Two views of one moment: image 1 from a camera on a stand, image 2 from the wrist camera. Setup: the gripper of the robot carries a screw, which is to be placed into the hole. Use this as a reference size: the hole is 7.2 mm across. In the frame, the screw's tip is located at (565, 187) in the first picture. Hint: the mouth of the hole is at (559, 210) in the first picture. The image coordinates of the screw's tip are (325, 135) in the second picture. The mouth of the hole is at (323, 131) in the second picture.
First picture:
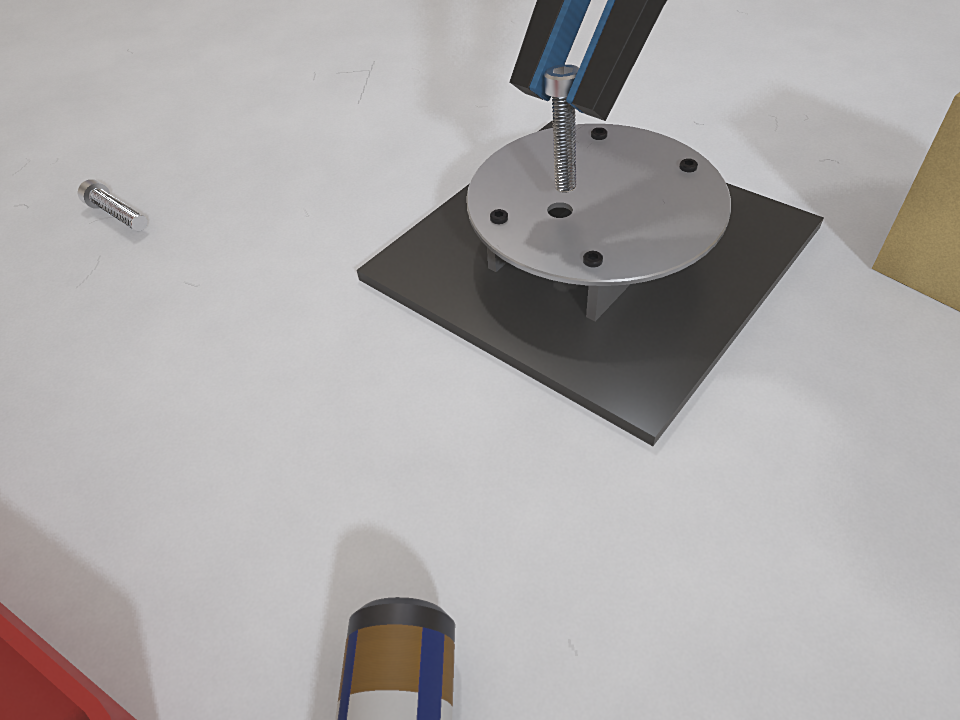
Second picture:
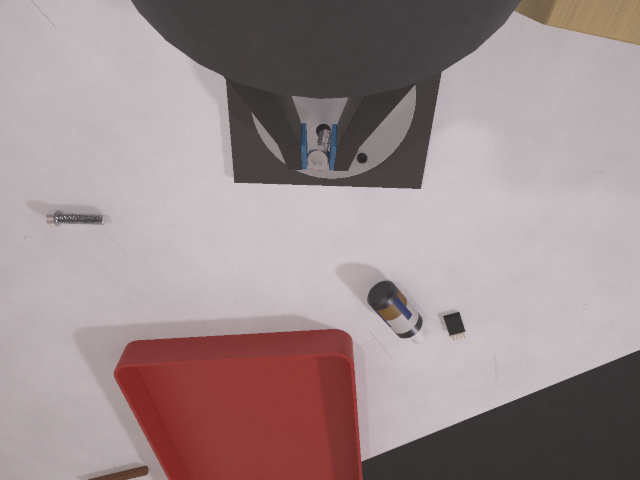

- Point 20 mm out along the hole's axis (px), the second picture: (323, 148)

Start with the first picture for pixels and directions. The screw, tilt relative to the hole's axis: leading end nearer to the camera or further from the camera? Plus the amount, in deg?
Nearer, 7°

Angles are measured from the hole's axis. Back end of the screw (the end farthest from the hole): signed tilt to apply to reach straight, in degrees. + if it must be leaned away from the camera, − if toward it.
-7°
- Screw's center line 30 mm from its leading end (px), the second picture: (318, 159)
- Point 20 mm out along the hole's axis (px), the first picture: (562, 147)
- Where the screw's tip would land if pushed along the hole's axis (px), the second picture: (325, 129)
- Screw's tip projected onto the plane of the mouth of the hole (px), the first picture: (564, 210)
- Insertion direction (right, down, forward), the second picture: [0.01, -0.57, 0.82]
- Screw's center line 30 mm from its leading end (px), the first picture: (563, 77)

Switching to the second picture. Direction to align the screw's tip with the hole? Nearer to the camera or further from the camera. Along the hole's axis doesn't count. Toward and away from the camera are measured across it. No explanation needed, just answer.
Further
